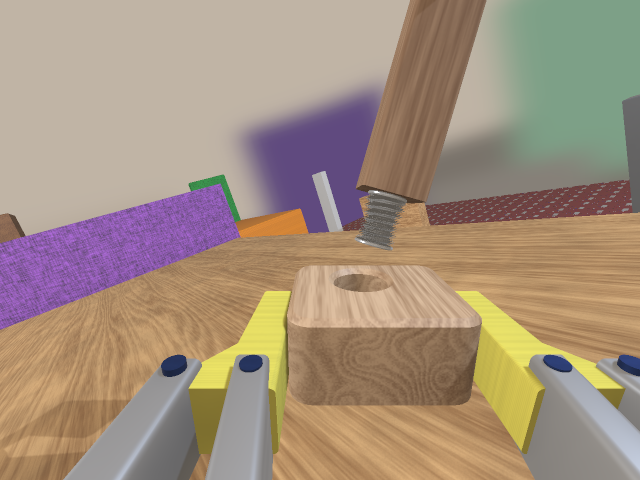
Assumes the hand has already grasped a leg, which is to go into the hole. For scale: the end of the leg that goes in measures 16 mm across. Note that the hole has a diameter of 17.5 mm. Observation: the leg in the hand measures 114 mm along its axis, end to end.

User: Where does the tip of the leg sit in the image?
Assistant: x=373, y=245
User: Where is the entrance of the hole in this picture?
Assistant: x=360, y=278
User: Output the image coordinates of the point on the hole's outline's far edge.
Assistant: x=361, y=269
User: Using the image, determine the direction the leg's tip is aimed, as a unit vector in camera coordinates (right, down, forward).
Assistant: [-0.26, 0.96, 0.10]
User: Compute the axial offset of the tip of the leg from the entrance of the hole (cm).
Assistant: 0.5 cm
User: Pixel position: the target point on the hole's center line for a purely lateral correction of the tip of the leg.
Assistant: x=361, y=264
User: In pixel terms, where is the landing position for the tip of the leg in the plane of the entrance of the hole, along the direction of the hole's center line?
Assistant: x=372, y=257
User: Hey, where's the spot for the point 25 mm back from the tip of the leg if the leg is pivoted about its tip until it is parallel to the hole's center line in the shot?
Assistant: x=376, y=180
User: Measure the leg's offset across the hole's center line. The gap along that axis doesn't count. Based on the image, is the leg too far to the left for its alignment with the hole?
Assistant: No
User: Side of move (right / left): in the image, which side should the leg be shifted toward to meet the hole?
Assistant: Left
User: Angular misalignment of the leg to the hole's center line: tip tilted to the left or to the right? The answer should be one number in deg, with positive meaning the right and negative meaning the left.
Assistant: -14
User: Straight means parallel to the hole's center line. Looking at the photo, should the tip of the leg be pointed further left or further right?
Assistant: It should be pointed further right.
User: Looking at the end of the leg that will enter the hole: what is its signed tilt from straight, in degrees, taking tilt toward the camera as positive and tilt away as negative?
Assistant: 11°
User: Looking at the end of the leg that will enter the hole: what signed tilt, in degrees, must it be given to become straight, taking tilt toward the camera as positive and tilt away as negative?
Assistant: -11°
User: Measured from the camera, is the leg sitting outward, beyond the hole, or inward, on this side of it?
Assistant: Outward
